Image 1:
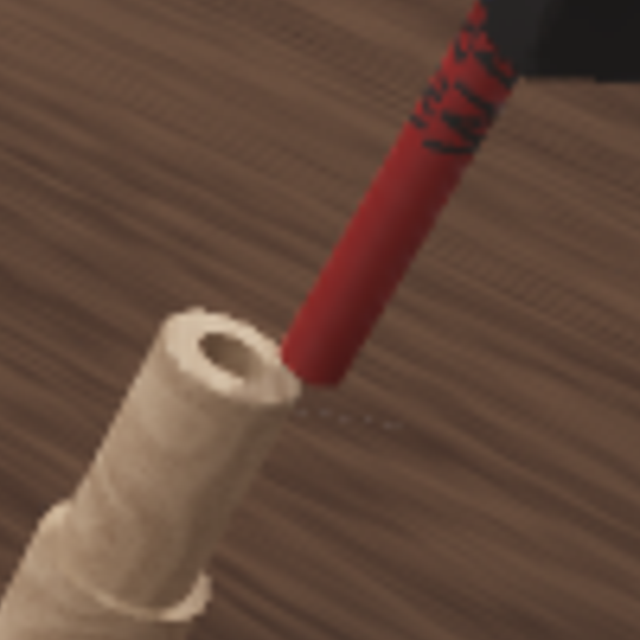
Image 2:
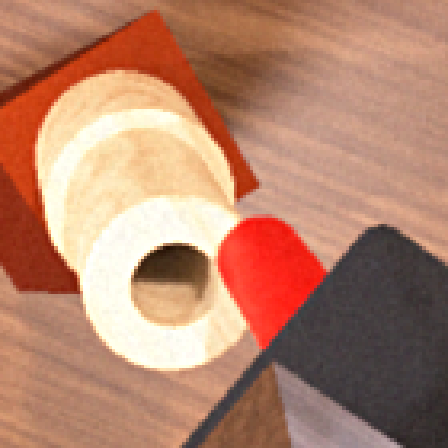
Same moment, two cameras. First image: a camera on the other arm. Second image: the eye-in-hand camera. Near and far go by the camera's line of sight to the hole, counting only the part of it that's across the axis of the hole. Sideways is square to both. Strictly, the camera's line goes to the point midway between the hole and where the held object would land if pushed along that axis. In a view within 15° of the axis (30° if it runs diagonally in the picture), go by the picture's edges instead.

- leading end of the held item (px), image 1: (308, 368)
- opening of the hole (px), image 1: (233, 356)
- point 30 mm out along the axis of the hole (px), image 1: (355, 128)
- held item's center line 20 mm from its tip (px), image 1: (393, 221)
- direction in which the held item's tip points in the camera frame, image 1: [-0.45, 0.75, 0.50]
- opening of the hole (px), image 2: (174, 285)
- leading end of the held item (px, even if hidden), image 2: (258, 256)
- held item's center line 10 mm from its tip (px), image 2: (282, 290)
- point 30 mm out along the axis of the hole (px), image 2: (227, 412)
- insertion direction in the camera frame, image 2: [-0.08, -0.38, 0.92]
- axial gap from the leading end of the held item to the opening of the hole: 2.1 mm
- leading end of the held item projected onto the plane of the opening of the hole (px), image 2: (254, 249)
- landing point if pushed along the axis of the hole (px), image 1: (299, 383)
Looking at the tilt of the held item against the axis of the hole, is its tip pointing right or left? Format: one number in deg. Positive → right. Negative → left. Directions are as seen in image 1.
-1
